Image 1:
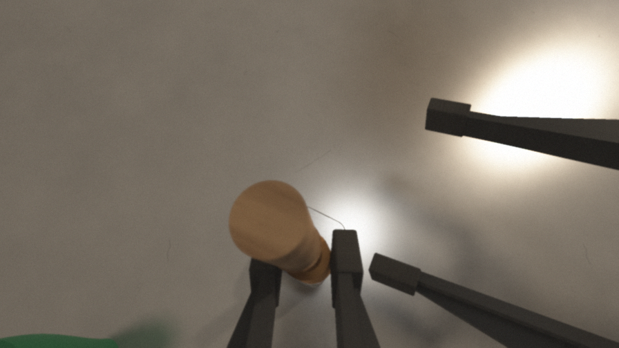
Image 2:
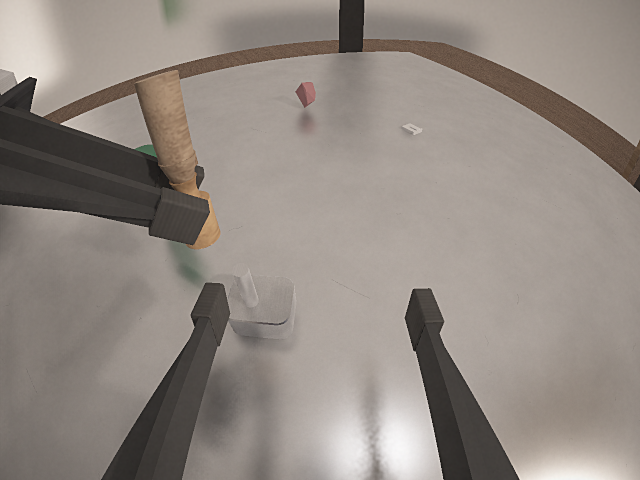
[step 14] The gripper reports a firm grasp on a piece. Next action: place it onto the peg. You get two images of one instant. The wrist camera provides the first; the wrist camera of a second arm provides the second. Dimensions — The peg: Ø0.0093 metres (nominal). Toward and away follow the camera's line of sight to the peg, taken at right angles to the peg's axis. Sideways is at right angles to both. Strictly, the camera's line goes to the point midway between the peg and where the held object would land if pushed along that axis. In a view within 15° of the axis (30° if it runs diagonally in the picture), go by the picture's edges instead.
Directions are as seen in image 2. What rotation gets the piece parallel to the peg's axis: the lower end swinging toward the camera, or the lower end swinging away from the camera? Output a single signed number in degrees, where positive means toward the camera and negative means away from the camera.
-8
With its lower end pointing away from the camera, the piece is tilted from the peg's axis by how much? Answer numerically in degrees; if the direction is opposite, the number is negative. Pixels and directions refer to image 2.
-8
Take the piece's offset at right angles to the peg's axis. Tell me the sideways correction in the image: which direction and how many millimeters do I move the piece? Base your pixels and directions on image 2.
Right, 12 mm
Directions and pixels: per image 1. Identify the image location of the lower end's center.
(311, 261)
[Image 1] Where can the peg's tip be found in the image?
(310, 244)
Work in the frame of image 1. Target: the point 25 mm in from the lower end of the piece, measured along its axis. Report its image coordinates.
(302, 252)
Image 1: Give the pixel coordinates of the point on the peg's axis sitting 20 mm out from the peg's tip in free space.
(310, 236)
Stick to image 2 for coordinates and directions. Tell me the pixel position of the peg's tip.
(240, 269)
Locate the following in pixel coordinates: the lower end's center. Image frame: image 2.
(202, 237)
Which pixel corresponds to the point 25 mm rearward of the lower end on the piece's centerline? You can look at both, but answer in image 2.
(186, 190)
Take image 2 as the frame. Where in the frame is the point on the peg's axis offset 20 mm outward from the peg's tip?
(231, 244)
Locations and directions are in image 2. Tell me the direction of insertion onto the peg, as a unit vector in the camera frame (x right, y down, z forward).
[0.01, 0.68, 0.73]
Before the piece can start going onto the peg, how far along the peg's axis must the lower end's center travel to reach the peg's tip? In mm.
30 mm
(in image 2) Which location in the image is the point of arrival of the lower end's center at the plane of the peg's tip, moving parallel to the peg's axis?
(219, 276)
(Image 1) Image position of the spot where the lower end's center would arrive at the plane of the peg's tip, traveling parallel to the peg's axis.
(310, 268)
